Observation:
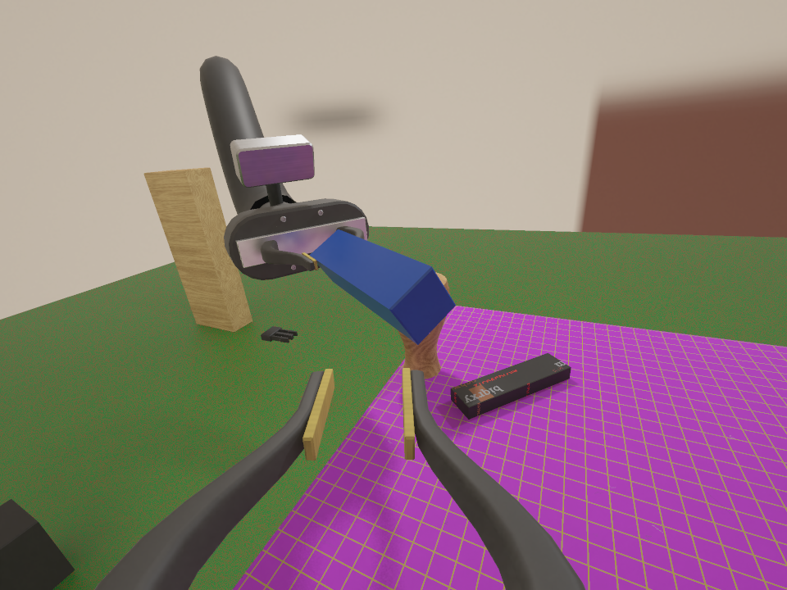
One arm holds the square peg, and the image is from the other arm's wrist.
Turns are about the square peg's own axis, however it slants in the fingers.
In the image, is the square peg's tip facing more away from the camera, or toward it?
Toward

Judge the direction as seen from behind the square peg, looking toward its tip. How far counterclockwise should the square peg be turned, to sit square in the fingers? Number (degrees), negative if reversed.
30
